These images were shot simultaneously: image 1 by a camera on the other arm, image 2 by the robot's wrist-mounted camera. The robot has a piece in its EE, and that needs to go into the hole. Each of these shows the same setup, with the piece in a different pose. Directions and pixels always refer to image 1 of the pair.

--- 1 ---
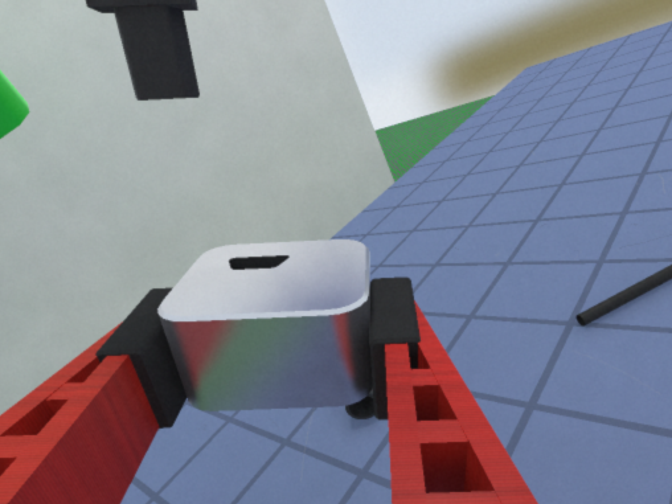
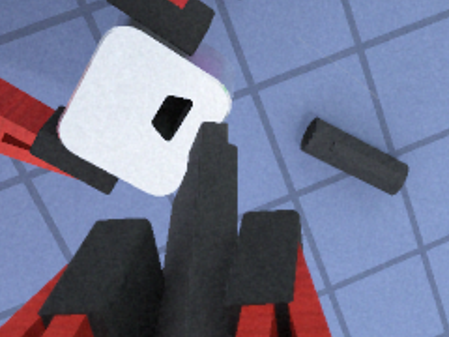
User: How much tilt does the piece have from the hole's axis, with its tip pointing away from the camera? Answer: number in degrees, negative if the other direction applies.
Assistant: -3
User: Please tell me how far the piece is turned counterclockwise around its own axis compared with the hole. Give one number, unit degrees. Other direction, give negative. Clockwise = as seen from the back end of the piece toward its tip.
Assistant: +9
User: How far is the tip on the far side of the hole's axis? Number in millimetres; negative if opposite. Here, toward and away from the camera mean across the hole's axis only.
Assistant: +9.3
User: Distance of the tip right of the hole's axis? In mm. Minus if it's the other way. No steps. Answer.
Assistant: -9.1
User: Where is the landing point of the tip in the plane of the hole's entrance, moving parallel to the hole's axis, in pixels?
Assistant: (206, 253)
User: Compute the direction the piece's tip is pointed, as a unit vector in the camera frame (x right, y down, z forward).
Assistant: [0.05, 0.89, 0.45]
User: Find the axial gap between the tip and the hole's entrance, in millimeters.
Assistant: 28.5 mm

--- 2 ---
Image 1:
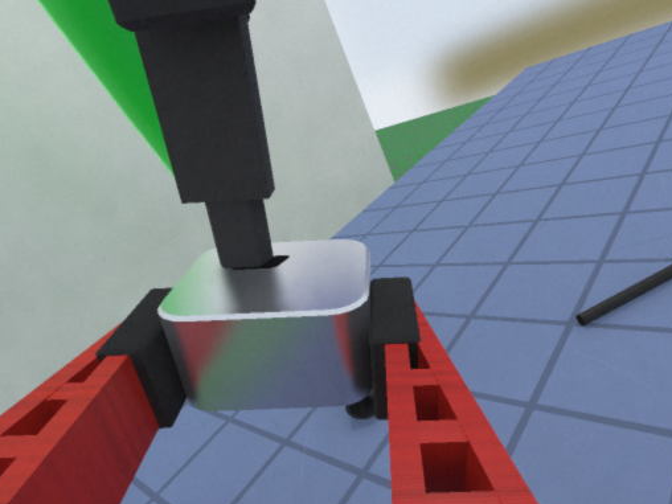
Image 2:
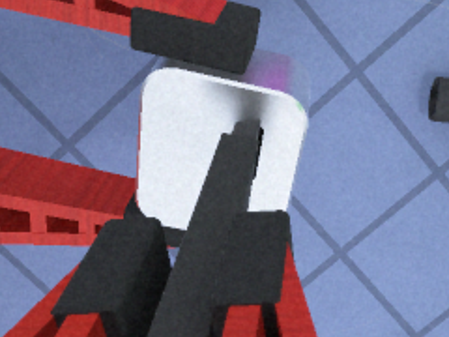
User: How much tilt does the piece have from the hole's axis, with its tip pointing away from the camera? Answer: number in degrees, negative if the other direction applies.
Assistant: +1
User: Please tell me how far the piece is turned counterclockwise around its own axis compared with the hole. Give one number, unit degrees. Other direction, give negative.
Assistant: +1
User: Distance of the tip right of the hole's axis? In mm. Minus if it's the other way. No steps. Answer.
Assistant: -2.3
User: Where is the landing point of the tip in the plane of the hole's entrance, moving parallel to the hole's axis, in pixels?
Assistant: (244, 263)
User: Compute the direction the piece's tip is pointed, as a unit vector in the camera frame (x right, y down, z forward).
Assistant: [0.05, 0.85, 0.53]
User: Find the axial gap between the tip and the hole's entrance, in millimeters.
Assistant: 0.2 mm

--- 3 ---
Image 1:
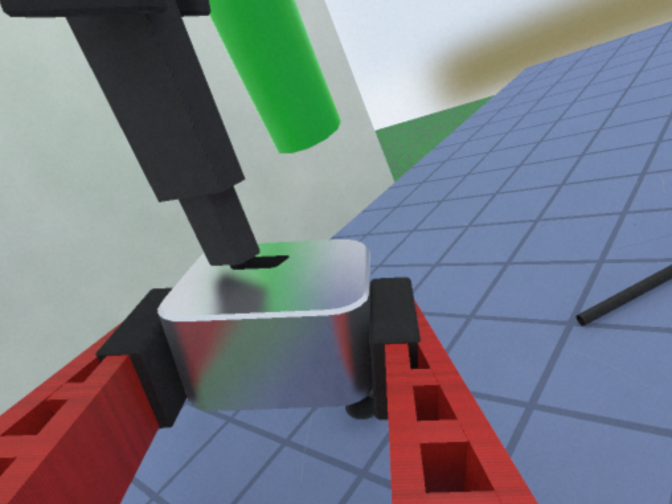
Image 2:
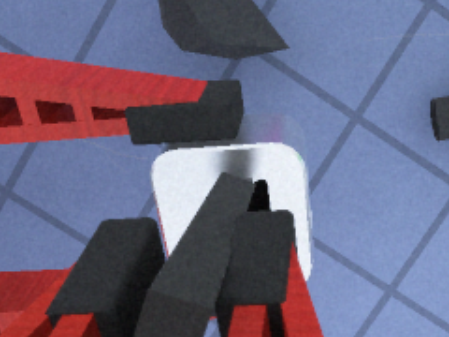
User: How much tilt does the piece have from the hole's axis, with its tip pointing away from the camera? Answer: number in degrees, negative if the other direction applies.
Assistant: -4
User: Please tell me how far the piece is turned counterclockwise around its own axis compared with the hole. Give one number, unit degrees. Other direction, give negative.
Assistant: -24
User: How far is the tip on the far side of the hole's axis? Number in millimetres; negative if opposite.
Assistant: -2.6
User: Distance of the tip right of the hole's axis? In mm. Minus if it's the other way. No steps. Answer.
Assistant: -4.3
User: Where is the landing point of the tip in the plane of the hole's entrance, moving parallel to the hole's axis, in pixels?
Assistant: (235, 271)
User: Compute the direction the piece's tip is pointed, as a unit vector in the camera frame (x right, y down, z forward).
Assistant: [0.25, 0.83, 0.49]
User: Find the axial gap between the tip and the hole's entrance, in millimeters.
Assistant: 2.4 mm

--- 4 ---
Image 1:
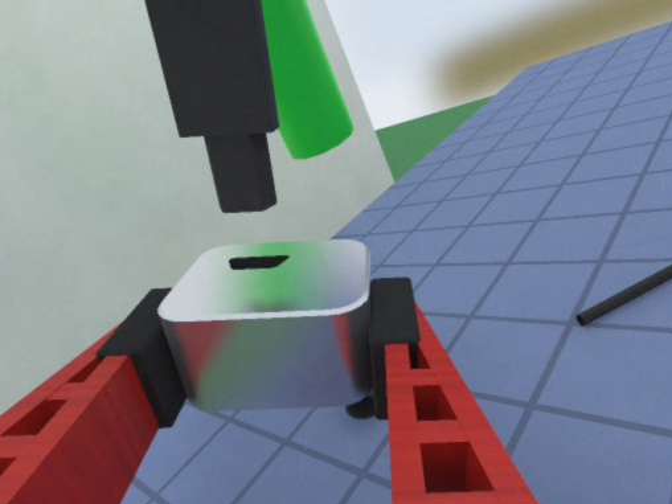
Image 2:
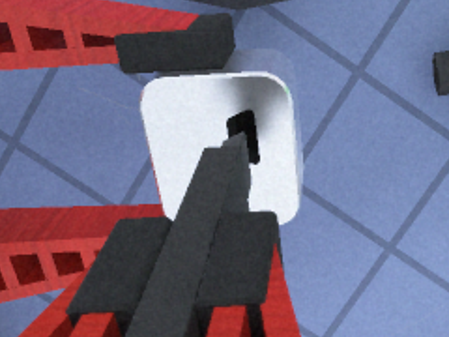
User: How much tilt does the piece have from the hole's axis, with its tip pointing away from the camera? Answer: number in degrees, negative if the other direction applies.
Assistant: 0
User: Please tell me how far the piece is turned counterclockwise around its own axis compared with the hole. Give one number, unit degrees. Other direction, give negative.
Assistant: 0
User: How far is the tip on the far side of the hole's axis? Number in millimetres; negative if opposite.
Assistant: 0.0
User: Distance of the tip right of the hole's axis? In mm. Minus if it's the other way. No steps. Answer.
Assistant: 0.0
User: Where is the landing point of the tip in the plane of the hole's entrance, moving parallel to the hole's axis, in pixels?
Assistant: (256, 262)
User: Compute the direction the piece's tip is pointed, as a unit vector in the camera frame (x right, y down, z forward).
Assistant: [0.05, 0.86, 0.51]
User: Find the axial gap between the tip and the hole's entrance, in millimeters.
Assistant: 10.6 mm
